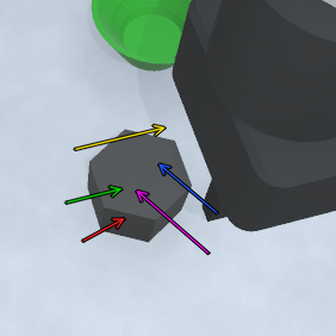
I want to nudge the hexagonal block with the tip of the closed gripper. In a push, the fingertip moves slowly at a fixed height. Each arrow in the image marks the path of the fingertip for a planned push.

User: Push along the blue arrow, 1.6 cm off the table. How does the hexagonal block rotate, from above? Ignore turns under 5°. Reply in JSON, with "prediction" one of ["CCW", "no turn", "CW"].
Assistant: {"prediction": "CCW"}
